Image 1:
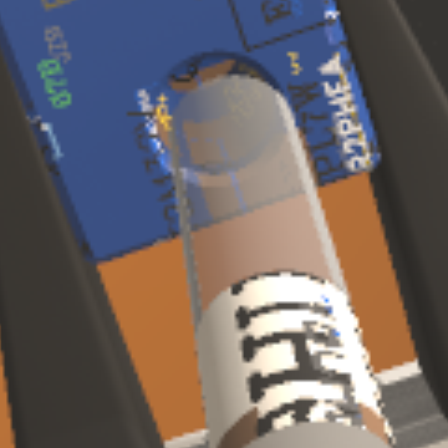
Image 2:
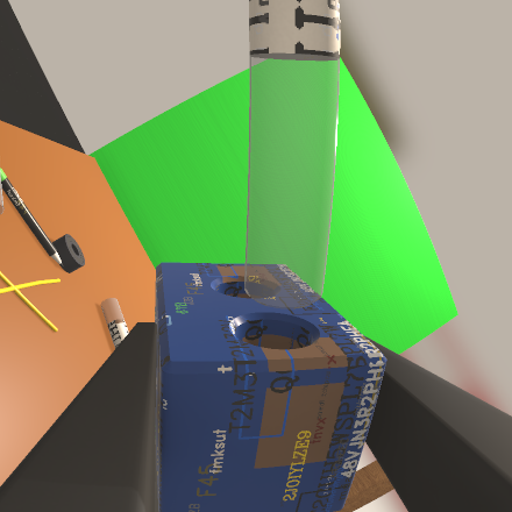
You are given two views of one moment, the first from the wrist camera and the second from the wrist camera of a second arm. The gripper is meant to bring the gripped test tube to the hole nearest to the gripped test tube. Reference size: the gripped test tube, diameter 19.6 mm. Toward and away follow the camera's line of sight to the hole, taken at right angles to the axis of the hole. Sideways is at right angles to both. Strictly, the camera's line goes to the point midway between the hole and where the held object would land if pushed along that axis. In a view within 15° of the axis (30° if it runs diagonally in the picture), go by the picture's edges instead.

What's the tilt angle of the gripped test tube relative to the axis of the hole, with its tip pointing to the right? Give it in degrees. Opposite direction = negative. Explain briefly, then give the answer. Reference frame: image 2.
Tip at [283, 291]
50 mm back along its center line: [294, 82]
If it were straight, that would be at [298, 85]
The difference has a component of 3.9 px to the left
At about 4.4 px/mm, that's 3.9 / 4.4 = 0.9 mm
Its rear end leans asin(0.9 / 50) = 1° that way, so its tip points to the right
=> 1
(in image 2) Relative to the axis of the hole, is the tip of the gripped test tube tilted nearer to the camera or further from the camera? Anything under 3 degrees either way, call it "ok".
further
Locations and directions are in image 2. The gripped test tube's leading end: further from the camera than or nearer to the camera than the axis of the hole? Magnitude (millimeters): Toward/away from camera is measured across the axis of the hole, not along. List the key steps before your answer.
Image 2: tip at [283, 291], hole at [274, 329]
Image 1: tip at [230, 130], hole at [217, 119]
Let g be the gap along the axis, d the offset away from image 2's camera, and s the offset to the right in image 2
s ≈ 1.0 mm
In image 2 it looks 9.5 mm out along the axis: 0.92 g + 0.39 d = 9.5
In image 1 it looks 2.2 mm out along the axis: 0.32 g - 0.89 d + 0.32 s = 2.2
Solving: g = 9.7 mm, d = 1.4 mm
=> further, 1.4 mm
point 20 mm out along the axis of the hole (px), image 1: [232, 160]
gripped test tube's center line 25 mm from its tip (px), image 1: [249, 211]
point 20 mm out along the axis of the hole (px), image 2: [282, 252]
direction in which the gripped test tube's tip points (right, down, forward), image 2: [0.01, 0.94, 0.33]
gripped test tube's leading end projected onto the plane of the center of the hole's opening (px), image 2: [279, 327]
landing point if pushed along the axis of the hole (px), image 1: [223, 111]
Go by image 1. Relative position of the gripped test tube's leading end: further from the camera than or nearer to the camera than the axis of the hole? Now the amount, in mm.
nearer, 1.0 mm
